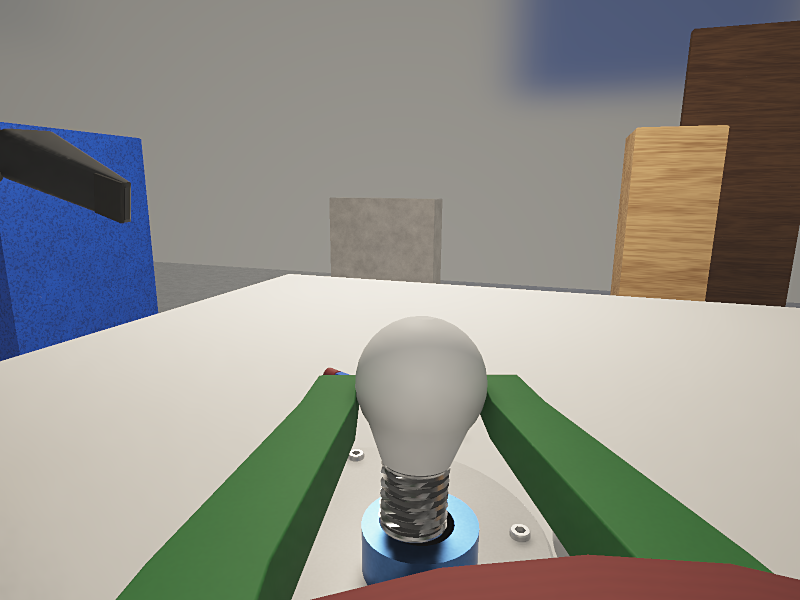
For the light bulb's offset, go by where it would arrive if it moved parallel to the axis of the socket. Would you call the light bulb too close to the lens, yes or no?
Yes
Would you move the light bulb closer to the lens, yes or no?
No
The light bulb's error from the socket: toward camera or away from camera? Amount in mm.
Toward camera, 3 mm.
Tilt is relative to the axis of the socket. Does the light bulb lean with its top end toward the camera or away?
away
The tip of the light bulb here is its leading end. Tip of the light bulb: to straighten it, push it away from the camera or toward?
Away
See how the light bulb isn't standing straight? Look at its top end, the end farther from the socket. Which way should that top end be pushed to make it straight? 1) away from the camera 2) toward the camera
2
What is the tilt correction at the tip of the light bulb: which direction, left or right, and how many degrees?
Right, 2.4°
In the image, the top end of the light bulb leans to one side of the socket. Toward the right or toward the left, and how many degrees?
Toward the right, 2.4°
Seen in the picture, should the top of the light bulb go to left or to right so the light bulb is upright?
left
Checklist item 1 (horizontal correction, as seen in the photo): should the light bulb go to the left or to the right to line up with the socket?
Right
